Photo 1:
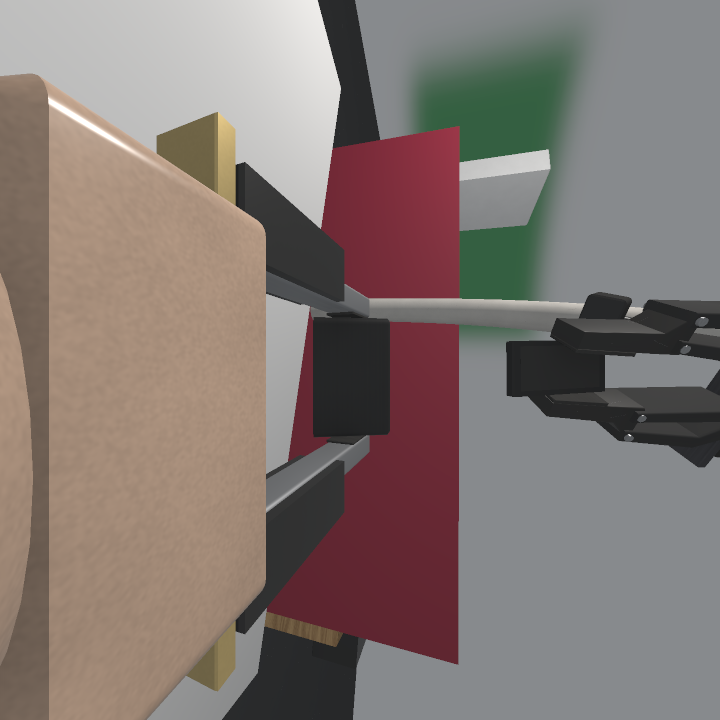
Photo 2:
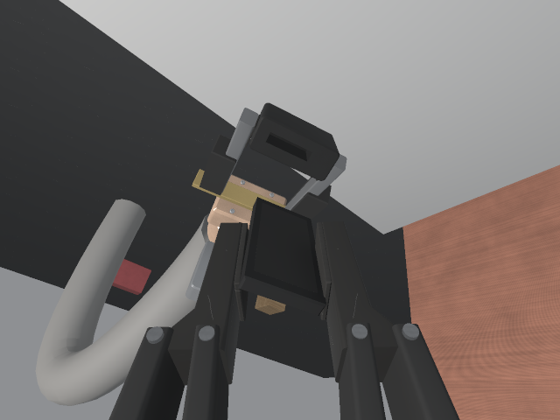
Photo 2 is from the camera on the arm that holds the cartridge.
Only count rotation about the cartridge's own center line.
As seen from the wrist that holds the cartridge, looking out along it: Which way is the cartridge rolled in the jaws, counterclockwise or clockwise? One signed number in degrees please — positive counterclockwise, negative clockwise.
-25.3

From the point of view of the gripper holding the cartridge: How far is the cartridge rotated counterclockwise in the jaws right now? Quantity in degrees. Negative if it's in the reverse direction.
-25.3

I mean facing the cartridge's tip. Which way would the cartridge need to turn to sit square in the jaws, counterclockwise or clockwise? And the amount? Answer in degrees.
25.3° clockwise
